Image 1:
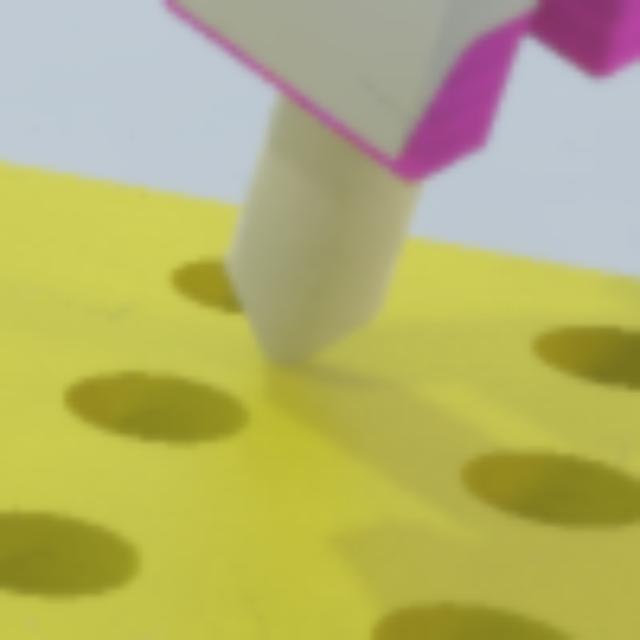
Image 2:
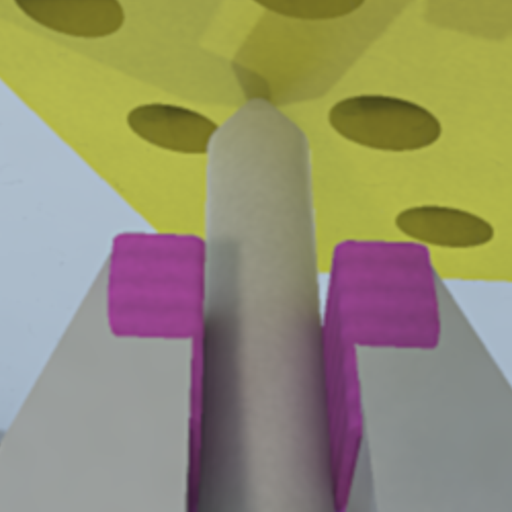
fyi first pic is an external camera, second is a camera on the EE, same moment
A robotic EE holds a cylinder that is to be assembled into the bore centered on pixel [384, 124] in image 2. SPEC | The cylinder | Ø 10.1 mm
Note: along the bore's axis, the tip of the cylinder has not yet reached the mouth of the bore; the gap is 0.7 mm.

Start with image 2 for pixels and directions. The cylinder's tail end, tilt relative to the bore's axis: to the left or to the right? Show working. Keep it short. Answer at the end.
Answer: Tip at [257, 109]
30 mm back along its center line: [262, 353]
If it were straight, that would be at [194, 392]
The difference has a component of 62.7 px to the right
At about 11.56 px/mm, that's 62.7 / 11.56 = 5.4 mm
Its tail end leans asin(5.4 / 30) = 10° that way, so its tip points to the left
=> right
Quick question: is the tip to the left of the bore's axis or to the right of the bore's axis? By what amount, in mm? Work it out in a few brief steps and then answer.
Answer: Tip at [257, 109], bore at [384, 124]
Gap along the axis ≈ 0.7 mm
Pushed straight in, it lands at [259, 103]
Its miss has a component of 126.6 px to the left
Scale that way ≈ 9.9 px/mm
Offset = 126.6 / 9.9 = 12.8 mm
=> 12.8 mm left
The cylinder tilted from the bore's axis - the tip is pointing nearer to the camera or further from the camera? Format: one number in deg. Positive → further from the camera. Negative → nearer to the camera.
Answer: 19
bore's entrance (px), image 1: [156, 407]
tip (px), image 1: [283, 349]
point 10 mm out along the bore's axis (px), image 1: [172, 249]
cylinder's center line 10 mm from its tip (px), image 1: [321, 228]
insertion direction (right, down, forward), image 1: [-0.07, 0.97, 0.23]
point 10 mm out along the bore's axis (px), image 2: [369, 213]
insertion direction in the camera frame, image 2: [0.24, -0.86, 0.44]
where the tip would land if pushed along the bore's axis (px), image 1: [282, 360]
